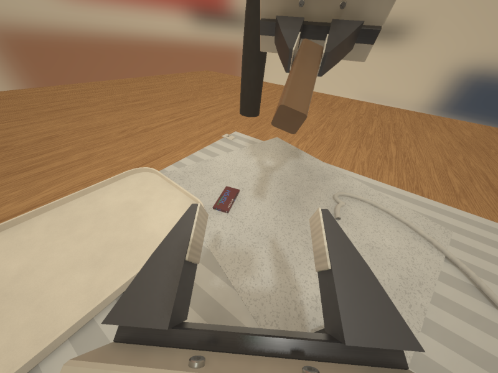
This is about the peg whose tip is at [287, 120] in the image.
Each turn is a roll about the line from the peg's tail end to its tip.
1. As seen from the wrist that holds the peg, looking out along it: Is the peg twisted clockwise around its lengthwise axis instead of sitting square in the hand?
no
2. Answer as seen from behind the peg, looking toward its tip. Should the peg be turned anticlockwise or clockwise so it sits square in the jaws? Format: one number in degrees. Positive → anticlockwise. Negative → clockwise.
-16
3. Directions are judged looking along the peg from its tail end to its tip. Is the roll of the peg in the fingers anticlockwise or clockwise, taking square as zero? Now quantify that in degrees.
anticlockwise, 16 degrees
